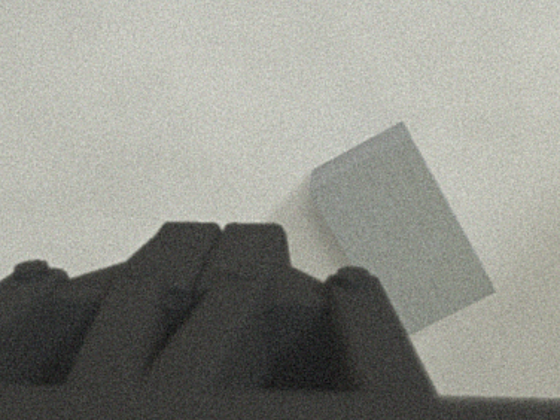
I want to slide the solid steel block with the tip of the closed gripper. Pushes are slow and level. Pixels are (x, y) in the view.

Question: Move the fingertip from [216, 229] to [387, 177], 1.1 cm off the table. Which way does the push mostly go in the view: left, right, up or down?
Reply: right

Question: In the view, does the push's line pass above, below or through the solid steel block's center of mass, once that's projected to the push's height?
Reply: Above it

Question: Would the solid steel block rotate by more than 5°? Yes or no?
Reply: Yes
